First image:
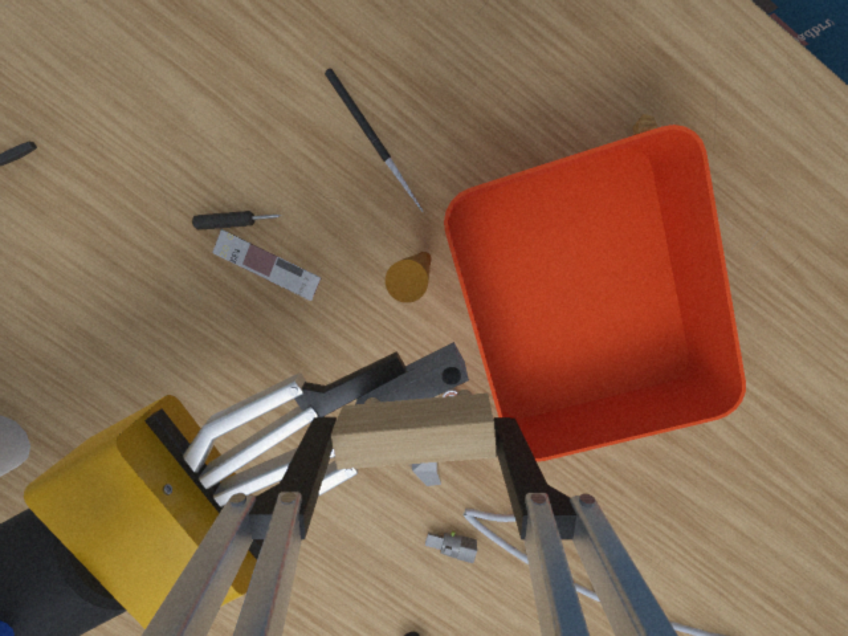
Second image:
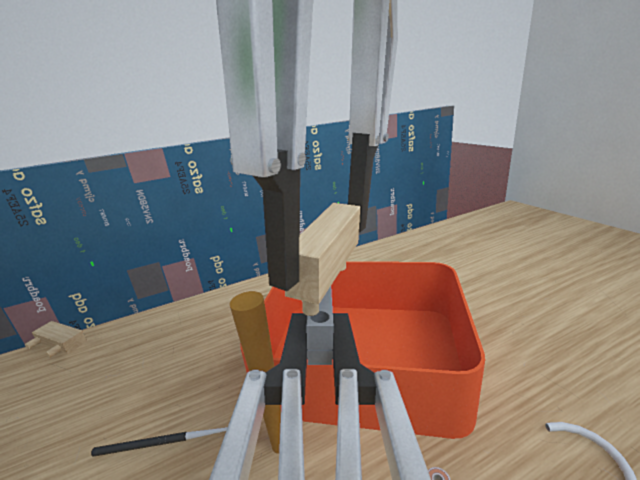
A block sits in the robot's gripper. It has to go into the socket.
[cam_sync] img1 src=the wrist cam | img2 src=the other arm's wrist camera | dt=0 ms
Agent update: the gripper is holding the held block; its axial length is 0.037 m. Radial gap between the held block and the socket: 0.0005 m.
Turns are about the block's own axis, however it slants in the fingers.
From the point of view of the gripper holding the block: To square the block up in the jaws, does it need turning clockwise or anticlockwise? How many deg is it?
clockwise, 7.9 degrees
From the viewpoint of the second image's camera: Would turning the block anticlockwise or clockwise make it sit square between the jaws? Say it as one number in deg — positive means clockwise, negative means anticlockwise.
7.9
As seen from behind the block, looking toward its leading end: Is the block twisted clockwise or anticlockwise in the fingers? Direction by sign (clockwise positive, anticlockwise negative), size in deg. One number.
-7.9
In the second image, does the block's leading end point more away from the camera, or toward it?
away
